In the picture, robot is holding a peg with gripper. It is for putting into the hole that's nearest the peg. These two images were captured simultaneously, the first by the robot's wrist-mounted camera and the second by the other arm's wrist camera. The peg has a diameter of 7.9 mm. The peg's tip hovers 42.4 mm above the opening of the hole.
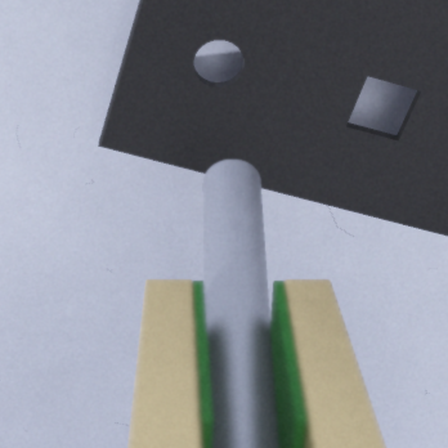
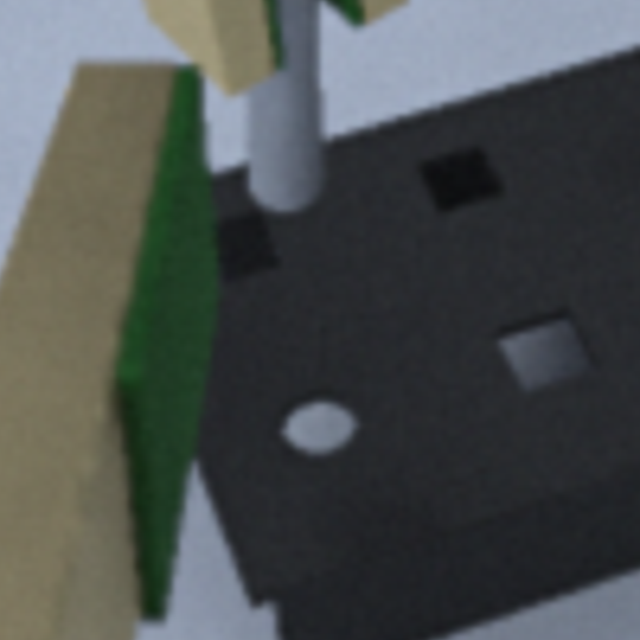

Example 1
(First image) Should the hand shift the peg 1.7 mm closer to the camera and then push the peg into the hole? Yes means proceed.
No. That move goes the wrong way. Swing the peg's tail end 7° closer to the camera, pivoting on its leading end. Move the peg 1.7 mm farther from the camera. Then slide it straight in.
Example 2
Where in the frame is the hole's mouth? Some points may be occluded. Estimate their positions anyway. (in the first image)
(218, 64)
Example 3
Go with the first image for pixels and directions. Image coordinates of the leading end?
(231, 183)
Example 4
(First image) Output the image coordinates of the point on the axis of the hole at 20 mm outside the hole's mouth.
(223, 119)
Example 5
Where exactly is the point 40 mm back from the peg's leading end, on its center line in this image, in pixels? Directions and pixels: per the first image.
(240, 397)
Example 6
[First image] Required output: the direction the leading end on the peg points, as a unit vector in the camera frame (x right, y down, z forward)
[0.03, -0.70, 0.72]
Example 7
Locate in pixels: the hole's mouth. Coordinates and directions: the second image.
(319, 422)
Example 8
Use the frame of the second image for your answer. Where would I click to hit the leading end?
(286, 180)
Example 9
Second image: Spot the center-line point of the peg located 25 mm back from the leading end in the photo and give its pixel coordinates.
(281, 37)
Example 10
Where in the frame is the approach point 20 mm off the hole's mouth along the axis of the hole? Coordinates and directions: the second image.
(307, 319)
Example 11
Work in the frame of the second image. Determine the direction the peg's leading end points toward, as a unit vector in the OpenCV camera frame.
[-0.05, 0.57, 0.82]
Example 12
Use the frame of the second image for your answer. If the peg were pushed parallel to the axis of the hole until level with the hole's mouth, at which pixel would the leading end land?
(312, 412)
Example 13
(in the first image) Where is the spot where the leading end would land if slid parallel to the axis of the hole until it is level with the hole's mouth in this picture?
(220, 54)
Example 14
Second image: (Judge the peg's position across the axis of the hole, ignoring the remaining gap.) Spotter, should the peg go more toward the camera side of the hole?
Yes
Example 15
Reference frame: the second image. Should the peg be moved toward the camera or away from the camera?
toward the camera
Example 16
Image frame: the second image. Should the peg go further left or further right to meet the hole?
right
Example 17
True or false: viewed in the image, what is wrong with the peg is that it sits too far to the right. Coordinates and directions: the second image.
False
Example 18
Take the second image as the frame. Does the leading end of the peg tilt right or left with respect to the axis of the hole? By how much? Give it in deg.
Left, 3°
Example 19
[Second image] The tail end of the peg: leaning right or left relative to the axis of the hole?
Right
